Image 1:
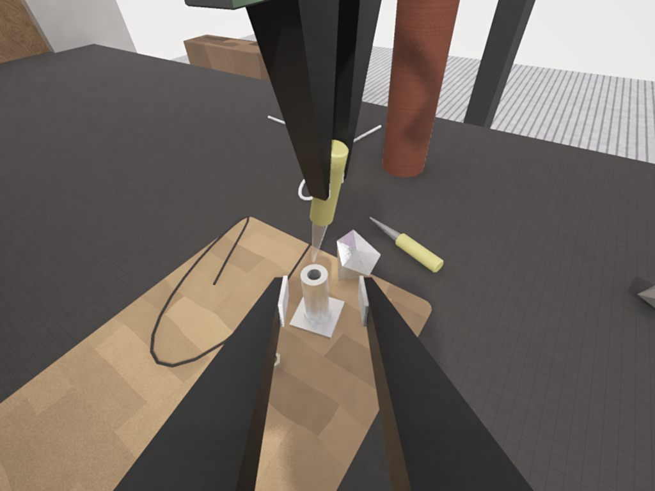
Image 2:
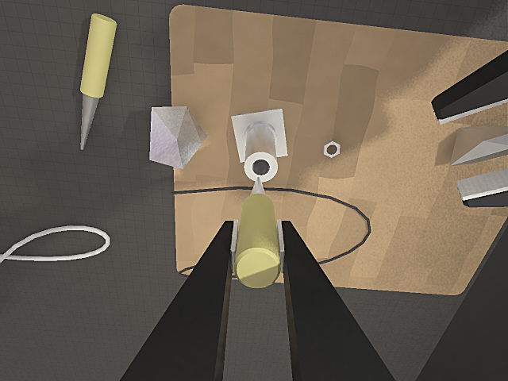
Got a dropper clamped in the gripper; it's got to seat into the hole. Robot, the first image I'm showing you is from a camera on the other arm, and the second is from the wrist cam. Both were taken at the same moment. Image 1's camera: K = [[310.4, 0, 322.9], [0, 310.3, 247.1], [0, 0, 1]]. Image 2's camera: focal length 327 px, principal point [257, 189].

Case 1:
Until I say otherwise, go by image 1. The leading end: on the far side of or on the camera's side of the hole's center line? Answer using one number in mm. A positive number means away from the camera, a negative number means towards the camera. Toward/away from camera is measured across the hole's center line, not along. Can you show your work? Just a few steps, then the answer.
Image 1: leading end at [313, 261], hole at [314, 274]
Image 2: leading end at [258, 178], hole at [260, 167]
Let g be the gap along the axis, d the offset away from image 1's camera, and s the offset to the right in image 1
s ≈ 0.2 mm
In image 1 it looks 10.4 mm out along the axis: 0.64 g + 0.77 d = 10.4
In image 2 it looks -1.7 mm across the axis (right is positive): -0.84 d - 0.55 s = -1.7
Solving: g = 14.0 mm, d = 1.9 mm
=> 1.9
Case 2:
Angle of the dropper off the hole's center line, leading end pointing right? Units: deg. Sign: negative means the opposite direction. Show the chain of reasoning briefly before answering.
Leading end at [313, 261]
50 mm back along its center line: [321, 216]
If it were straight, that would be at [308, 211]
The difference has a component of 12.3 px right
At about 1.5 px/mm, that's 12.3 / 1.5 = 8.2 mm
Its rear end leans asin(8.2 / 50) = 9° that way, so its leading end points left
=> -9
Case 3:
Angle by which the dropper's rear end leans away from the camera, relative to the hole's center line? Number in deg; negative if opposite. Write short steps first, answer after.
If it were straight, the dropper would be seen about 42° from end-on
It's seen about 37° from end-on
Its rear end leans 42 - 37 = 5° towards the camera, so its leading end points away from the camera
=> -5
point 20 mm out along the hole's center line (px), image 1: [312, 257]
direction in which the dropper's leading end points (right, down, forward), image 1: [-0.14, 0.63, 0.77]
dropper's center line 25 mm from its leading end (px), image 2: [258, 191]
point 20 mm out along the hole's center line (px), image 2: [261, 182]
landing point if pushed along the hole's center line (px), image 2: [258, 168]
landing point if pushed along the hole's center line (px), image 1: [314, 272]
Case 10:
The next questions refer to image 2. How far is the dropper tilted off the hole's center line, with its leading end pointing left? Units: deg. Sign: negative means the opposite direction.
0
